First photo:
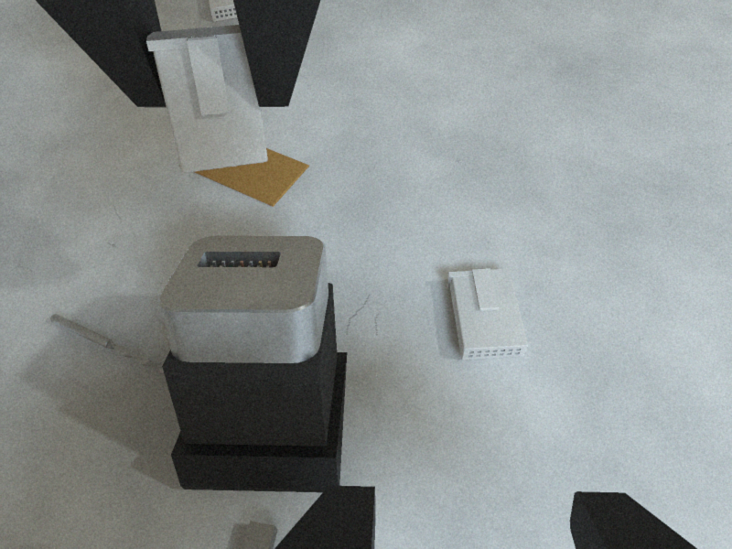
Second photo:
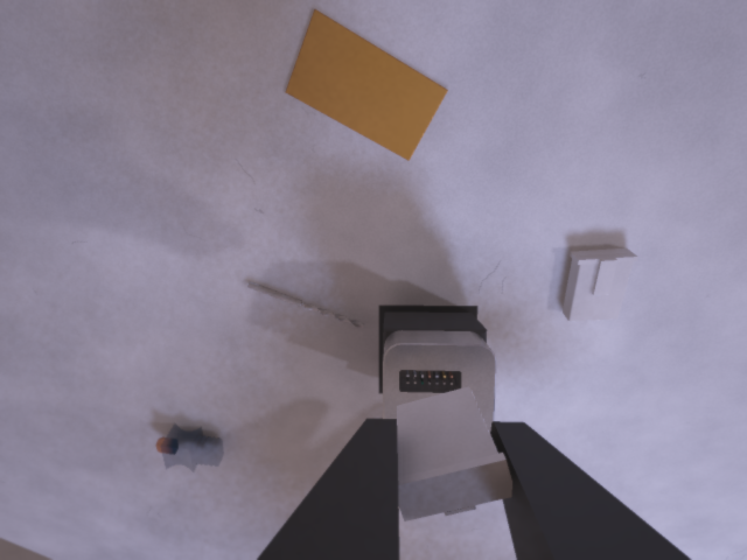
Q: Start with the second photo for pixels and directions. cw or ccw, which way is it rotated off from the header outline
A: ccw

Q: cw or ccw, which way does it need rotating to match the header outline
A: cw

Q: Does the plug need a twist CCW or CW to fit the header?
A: It needs an 18° twist CW.

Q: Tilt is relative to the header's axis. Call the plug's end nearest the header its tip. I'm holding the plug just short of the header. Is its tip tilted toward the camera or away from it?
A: Toward the camera.

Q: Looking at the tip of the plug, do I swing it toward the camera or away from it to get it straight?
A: Away

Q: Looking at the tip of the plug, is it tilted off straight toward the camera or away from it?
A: Toward

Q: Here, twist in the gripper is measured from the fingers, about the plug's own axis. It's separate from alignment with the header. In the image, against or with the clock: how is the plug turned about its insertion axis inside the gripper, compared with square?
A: against the clock

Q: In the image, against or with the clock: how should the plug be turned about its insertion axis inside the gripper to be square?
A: with the clock

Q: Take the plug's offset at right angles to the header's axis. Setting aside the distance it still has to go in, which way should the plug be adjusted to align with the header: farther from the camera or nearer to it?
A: Farther

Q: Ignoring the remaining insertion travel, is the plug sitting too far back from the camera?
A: No.
